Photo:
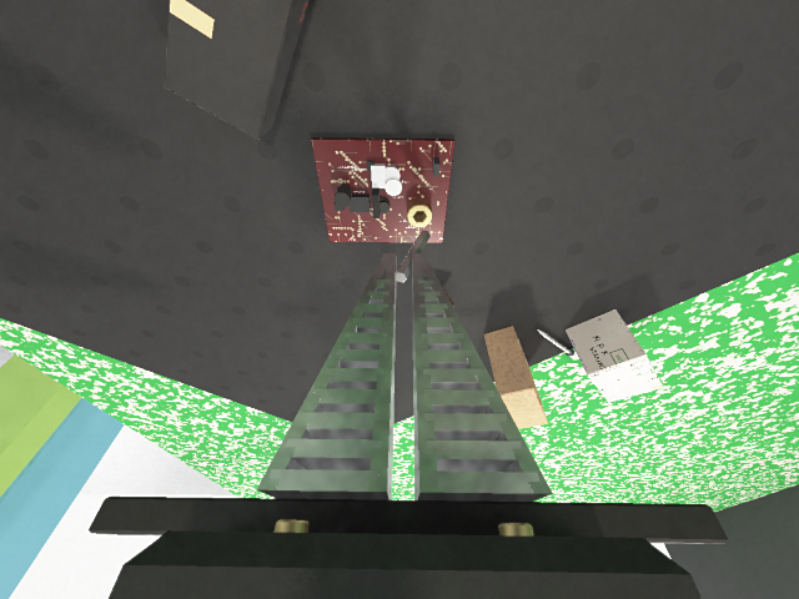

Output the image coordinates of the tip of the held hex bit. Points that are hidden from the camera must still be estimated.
(425, 234)

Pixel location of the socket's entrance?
(420, 216)

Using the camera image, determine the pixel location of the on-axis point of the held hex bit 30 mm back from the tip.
(400, 277)

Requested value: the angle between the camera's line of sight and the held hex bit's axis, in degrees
34 degrees

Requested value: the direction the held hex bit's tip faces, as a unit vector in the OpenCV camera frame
[0.35, -0.65, 0.68]

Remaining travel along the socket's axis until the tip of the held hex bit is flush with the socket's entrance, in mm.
12.1 mm

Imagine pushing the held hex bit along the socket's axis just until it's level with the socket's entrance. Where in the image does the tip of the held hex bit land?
(423, 219)

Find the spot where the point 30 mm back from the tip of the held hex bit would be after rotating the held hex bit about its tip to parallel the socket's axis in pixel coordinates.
(429, 281)

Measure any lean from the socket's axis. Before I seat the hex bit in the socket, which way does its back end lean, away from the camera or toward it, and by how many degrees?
Toward the camera, by 3 degrees.

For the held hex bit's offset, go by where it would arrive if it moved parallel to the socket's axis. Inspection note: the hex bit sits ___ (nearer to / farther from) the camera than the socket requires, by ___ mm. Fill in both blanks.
Farther from, 1.6 mm

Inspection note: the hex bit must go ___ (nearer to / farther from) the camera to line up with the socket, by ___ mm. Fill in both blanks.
Nearer to, 1.6 mm

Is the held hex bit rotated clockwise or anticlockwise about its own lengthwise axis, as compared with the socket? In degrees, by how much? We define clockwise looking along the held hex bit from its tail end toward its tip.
Hard to tell from this view: somewhere between 18 degrees clockwise and 11 degrees anticlockwise. A closer look or another angle would help.

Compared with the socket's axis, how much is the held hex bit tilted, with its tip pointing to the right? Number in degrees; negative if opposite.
+19

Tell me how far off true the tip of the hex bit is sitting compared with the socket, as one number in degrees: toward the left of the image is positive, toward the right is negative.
-19°

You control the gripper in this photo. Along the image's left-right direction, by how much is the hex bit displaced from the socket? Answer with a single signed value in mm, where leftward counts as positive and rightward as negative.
-1.6 mm

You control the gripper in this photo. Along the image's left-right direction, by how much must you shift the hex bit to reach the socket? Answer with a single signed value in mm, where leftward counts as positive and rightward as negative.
+1.6 mm
